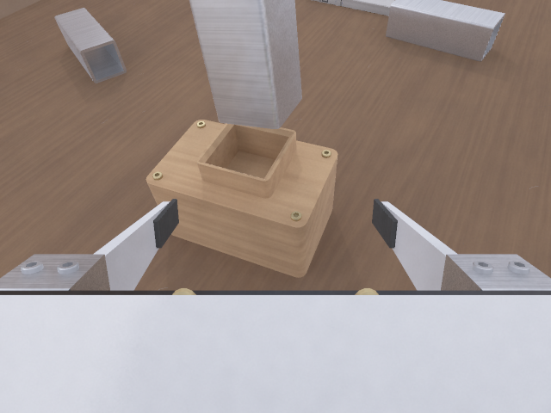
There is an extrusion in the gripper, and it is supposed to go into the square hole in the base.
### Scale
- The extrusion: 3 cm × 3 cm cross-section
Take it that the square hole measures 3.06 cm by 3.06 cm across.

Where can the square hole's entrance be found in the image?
(247, 146)
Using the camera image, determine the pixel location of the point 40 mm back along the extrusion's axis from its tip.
(246, 14)
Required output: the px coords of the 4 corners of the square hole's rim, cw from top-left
(233, 121), (289, 133), (263, 175), (204, 159)
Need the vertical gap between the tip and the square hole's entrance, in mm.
16.3 mm
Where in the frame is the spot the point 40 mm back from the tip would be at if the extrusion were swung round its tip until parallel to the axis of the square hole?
(252, 19)
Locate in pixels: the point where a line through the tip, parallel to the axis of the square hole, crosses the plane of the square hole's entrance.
(264, 137)
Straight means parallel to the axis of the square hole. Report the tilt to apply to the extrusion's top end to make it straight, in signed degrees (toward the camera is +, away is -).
+8°
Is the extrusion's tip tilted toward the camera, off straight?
Yes.
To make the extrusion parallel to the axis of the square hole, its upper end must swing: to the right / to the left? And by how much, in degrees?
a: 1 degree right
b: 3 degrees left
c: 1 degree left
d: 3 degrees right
d
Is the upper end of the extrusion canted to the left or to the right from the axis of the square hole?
left
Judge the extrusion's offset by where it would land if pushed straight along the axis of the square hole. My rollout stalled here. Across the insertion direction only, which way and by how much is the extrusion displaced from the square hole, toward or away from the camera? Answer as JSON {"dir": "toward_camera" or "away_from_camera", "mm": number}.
{"dir": "away_from_camera", "mm": 5.4}
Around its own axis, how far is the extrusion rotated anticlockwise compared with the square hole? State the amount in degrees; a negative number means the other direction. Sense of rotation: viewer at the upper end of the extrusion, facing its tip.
0
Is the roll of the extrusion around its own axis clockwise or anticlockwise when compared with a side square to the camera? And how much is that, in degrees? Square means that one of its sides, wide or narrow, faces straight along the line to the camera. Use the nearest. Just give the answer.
clockwise, 29 degrees
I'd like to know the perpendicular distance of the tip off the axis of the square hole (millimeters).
10.0 mm
